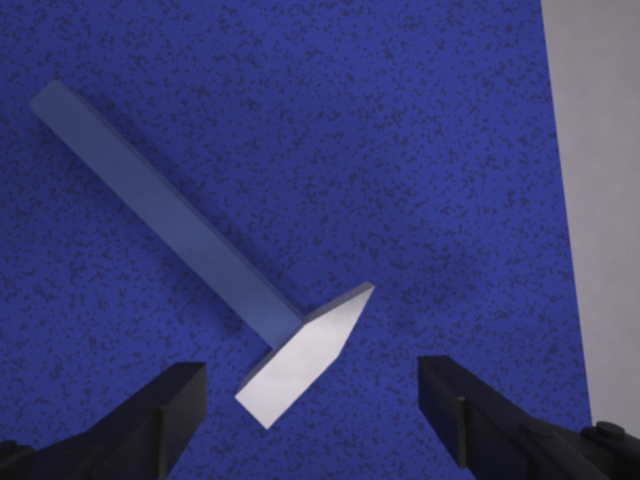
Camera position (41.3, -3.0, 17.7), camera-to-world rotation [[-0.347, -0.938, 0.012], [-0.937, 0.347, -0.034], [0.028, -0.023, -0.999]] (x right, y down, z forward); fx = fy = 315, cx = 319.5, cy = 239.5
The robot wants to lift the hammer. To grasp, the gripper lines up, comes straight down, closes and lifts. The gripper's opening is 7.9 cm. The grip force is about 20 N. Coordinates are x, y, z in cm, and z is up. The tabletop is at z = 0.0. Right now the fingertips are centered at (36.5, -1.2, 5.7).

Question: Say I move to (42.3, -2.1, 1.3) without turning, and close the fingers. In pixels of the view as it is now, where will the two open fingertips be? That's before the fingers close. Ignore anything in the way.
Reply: (213, 236) and (365, 234)

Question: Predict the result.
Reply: A finger hits the hammer on the way in.

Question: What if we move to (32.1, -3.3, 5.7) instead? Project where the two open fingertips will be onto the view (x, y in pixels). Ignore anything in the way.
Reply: (300, 478) and (508, 470)

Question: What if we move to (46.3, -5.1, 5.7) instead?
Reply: (215, 106) and (420, 106)
